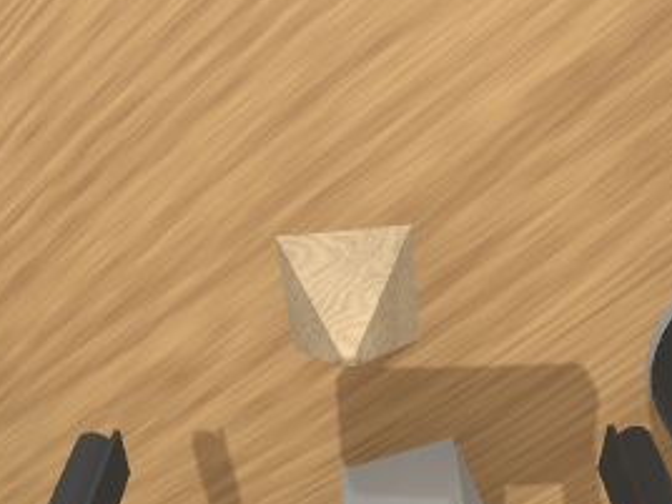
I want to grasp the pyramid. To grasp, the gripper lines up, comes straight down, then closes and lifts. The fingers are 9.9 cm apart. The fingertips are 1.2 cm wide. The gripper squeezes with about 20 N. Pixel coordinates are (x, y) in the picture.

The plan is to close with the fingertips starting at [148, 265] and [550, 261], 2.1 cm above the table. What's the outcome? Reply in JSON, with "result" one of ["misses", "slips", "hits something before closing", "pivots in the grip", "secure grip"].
{"result": "misses"}
